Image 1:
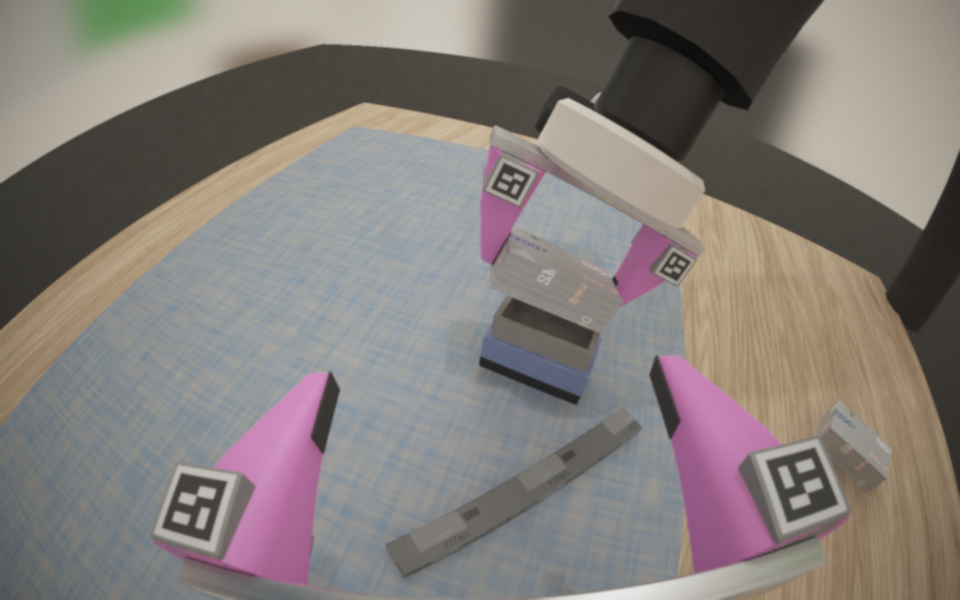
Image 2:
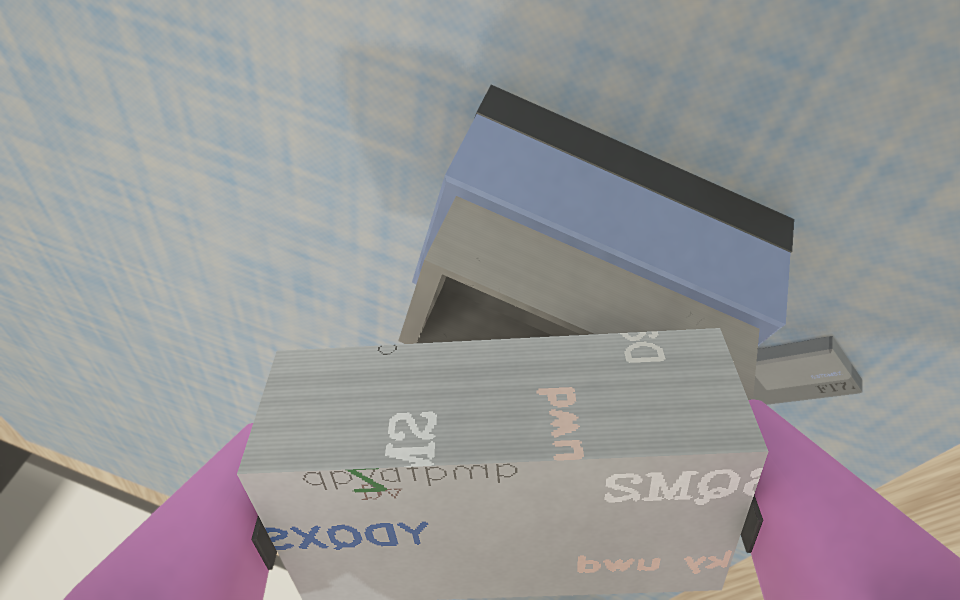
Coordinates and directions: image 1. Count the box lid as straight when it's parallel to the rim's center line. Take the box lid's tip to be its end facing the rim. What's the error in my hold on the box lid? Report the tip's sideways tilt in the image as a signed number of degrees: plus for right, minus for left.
-16°

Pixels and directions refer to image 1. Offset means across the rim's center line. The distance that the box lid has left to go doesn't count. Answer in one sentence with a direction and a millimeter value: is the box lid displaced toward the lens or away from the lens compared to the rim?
It is displaced 2.4 mm away from the lens.

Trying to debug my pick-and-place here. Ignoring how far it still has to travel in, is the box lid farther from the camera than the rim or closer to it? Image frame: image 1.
Farther

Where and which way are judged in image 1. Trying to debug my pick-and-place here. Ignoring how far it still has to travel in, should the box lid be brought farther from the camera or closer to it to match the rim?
Closer

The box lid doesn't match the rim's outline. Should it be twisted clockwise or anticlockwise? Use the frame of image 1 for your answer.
clockwise

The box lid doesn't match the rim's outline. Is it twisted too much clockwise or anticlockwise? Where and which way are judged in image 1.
anticlockwise

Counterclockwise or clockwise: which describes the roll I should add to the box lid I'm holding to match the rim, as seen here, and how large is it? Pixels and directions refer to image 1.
Clockwise, 21°.

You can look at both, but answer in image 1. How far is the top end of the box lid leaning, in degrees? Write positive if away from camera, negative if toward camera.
+15°

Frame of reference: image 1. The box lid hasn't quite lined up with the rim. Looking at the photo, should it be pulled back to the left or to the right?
It should be pulled back to the right.
